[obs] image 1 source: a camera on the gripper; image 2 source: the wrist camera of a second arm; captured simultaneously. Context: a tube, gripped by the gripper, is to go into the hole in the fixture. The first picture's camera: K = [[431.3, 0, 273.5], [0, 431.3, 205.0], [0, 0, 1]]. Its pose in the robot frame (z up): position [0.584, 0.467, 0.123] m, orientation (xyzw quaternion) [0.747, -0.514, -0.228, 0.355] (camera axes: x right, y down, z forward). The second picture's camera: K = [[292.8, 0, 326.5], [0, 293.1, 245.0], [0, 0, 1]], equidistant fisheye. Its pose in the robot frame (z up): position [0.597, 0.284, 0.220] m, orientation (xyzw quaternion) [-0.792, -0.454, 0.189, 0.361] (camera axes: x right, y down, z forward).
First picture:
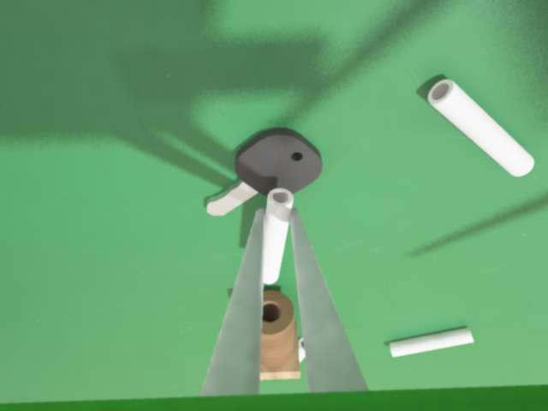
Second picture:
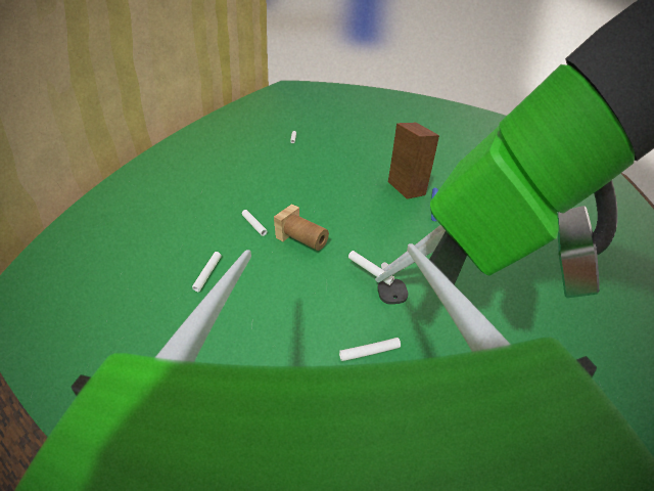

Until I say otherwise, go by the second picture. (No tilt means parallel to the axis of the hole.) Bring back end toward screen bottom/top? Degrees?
Toward screen top, 6°

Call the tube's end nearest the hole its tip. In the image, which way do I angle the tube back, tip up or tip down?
Tip down

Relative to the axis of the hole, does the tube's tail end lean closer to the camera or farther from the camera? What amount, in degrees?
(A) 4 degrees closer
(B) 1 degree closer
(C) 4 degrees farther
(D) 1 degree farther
A

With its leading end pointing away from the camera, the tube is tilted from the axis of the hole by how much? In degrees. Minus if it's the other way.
+4

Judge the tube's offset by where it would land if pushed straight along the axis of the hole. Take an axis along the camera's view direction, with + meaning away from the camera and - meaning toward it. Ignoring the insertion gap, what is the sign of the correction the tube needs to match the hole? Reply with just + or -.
+
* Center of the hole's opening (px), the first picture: (269, 311)
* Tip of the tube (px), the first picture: (268, 274)
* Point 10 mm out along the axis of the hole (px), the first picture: (268, 301)
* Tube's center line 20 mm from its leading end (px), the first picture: (272, 245)
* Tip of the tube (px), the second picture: (351, 254)
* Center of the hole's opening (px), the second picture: (322, 240)
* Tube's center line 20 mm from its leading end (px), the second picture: (367, 265)
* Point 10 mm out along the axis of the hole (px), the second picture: (330, 244)
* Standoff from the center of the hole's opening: 34.1 mm
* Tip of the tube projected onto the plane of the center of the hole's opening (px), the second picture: (321, 240)
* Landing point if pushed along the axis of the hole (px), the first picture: (271, 312)
